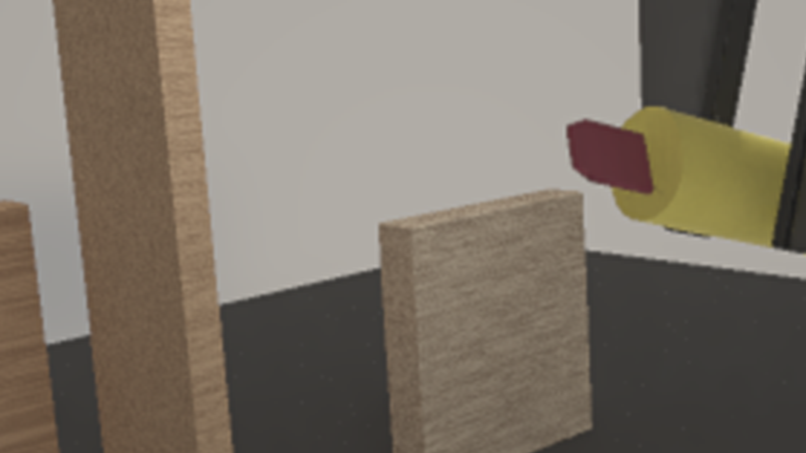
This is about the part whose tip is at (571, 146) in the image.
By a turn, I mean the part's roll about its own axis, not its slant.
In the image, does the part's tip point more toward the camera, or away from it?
Toward
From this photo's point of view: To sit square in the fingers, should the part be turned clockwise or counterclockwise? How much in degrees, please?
Clockwise, 28°
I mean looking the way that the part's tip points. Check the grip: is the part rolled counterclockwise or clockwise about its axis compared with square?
Clockwise
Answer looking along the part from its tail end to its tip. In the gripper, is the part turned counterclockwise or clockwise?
Clockwise
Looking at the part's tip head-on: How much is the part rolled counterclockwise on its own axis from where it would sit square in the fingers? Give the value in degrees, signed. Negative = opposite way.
28
